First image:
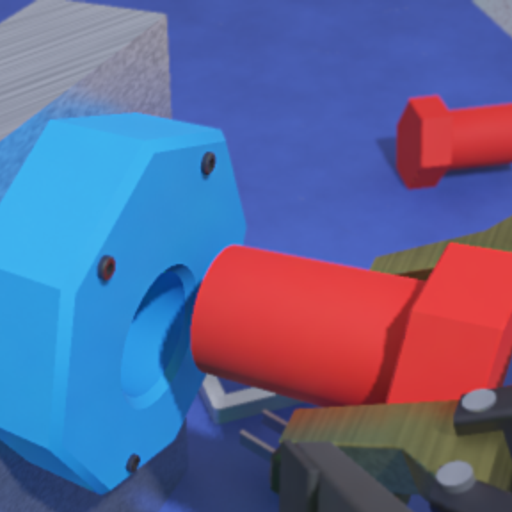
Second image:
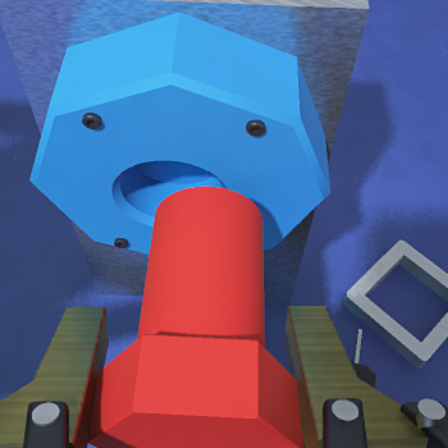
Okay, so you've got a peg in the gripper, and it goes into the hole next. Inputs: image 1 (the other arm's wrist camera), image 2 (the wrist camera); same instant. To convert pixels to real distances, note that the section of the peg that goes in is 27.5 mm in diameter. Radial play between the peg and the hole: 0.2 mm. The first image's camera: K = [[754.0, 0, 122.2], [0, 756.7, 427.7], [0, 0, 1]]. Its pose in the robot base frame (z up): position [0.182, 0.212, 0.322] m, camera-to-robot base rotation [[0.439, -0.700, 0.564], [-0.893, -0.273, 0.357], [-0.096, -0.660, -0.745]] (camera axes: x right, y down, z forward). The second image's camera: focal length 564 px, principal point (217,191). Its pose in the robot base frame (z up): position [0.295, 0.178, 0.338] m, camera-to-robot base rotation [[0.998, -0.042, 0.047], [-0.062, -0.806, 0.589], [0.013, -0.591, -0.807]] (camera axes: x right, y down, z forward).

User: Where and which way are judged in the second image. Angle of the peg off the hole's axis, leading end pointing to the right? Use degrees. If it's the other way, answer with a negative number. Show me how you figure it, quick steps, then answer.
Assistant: Leading end at (208,222)
50 mm back along its center line: (196,422)
If it were straight, that would be at (195,429)
The difference has a component of 0.6 px to the left
At about 5.01 px/mm, that's 0.6 / 5.01 = 0.1 mm
Its rear end leans asin(0.1 / 50) = 0° that way
Answer: 0
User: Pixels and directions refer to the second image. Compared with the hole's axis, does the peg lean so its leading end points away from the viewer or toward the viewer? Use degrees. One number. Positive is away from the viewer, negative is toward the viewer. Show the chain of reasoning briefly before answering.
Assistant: Leading end at (208,222)
50 mm back along its center line: (196,422)
If it were straight, that would be at (195,429)
The difference has a component of 5.4 px toward the viewer
At about 1.29 px/mm, that's 5.4 / 1.29 = 4.2 mm
Its rear end leans asin(4.2 / 50) = 5° that way, so its leading end points away from the viewer
Answer: 5
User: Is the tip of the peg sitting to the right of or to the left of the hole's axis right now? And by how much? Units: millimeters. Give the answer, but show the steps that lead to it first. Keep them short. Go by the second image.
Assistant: Leading end at (208,222), hole at (171,198)
Gap along the axis ≈ 9.1 mm
Pushed straight in, it lands at (210,193)
Its miss has a component of 38.8 px to the right
Scale that way ≈ 3.75 px/mm
Offset = 38.8 / 3.75 = 10.3 mm
Answer: 10.3 mm right
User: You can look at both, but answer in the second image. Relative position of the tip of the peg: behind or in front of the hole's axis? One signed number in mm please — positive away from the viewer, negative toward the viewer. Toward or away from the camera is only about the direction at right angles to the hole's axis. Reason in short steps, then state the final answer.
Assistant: The second image: leading end at (208,222), hole at (171,198)
The first image: leading end at (222,310), hole at (161,338)
Let g be the gap along the axis, d the offset away from the second image's camera, and s the offset to the right in the second image
s ≈ 10.3 mm
In the second image it looks 5.0 mm out along the axis: 0.82 g + 0.57 d - 0.02 s = 5.0
In the first image it looks -9.7 mm across the axis (down is positive): 0.74 d - 0.67 s = -9.7
Solving: g = 9.0 mm, d = -3.8 mm
Answer: -3.8
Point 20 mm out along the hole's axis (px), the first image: (246,368)
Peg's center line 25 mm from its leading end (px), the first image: (336,337)
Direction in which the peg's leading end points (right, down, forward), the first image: [-0.83, -0.29, 0.47]
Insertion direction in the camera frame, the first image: [-0.84, -0.35, 0.41]
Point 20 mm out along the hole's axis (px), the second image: (163,263)
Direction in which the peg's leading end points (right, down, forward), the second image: [0.04, -0.75, 0.66]
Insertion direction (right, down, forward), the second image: [0.04, -0.81, 0.59]
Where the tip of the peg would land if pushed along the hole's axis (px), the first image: (185,298)
